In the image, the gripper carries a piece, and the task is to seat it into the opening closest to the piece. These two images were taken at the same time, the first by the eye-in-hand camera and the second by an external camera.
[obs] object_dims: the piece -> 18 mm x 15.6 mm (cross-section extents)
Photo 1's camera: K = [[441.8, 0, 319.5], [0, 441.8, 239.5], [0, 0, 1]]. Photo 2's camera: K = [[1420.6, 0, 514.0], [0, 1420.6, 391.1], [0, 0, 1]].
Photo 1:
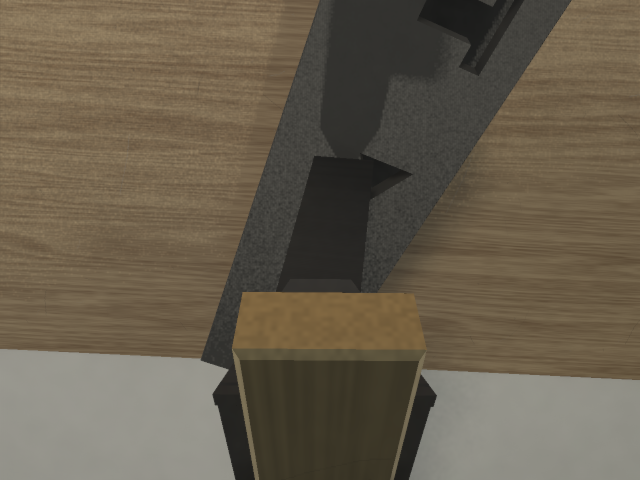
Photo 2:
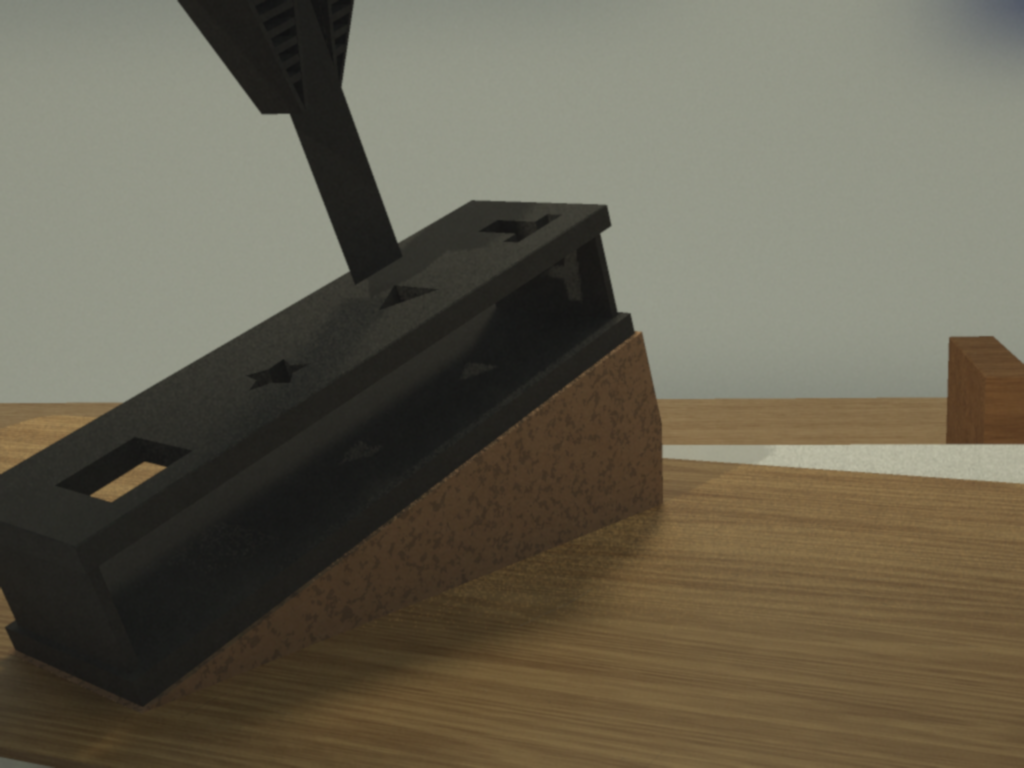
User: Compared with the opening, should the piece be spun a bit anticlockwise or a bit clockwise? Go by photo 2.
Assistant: clockwise

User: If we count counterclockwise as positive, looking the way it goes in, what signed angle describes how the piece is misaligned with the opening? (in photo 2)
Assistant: 20°

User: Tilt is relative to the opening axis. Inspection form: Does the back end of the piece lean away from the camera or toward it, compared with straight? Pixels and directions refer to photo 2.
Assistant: The back end leans 3° toward the camera.

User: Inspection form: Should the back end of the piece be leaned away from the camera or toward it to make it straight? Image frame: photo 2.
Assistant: The back end should be leaned 3° away from the camera.

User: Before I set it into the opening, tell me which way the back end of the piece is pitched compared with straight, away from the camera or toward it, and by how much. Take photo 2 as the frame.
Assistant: Toward the camera by 3°

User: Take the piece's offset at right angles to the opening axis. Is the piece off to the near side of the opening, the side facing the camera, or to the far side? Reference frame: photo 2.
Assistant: far

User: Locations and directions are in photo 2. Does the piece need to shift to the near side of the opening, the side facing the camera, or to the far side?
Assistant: near

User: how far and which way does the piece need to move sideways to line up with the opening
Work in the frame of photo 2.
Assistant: 8 mm right

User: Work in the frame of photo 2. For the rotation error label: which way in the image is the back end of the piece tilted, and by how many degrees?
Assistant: Left, 4°

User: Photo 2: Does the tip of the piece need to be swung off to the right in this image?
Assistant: No.

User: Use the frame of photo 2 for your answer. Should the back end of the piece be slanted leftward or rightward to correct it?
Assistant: It should be slanted rightward.
